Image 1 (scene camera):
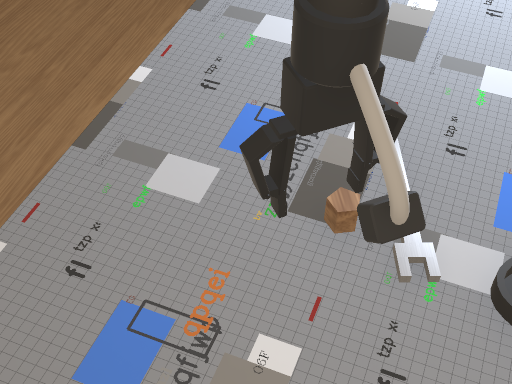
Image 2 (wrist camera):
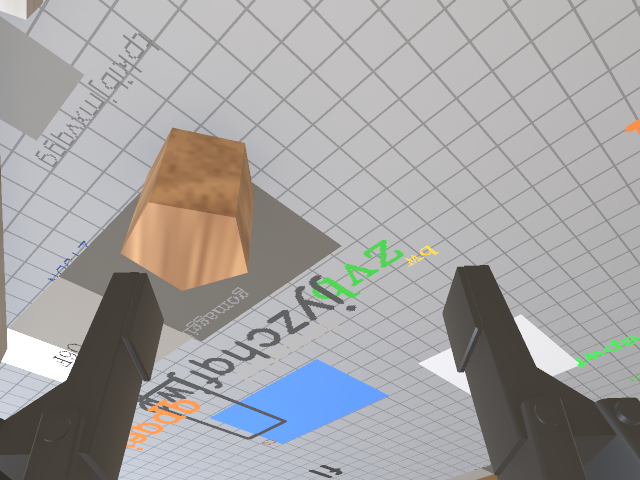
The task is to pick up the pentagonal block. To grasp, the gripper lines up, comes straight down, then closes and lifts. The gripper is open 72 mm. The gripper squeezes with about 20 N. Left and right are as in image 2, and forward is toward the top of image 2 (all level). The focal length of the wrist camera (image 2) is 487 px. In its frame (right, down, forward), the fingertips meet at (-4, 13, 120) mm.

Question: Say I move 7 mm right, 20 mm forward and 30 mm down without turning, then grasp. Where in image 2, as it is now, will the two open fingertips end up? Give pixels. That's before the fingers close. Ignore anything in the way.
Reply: (188, 154) and (465, 151)

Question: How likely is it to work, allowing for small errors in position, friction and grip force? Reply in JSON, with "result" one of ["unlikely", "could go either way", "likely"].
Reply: {"result": "unlikely"}
